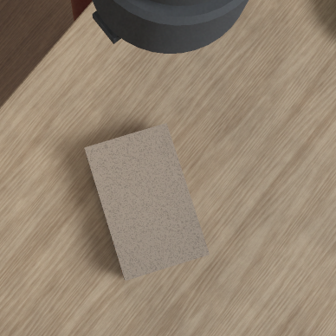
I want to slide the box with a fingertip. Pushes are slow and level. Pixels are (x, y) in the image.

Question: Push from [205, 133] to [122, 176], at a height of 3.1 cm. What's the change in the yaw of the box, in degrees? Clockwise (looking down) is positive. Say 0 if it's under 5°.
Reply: -34
